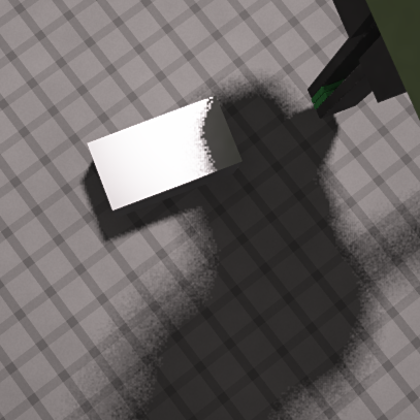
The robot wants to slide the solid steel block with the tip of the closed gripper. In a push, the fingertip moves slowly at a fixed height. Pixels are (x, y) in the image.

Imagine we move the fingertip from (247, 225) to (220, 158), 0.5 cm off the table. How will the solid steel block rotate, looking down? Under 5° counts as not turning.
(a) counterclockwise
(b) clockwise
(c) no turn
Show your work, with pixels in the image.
In the image, it goes mostly up.
The center of mass is at (164, 159).
The push's line passes right of the center of mass.
Pushing up, right of the center of mass, turns it counterclockwise.
Answer: a
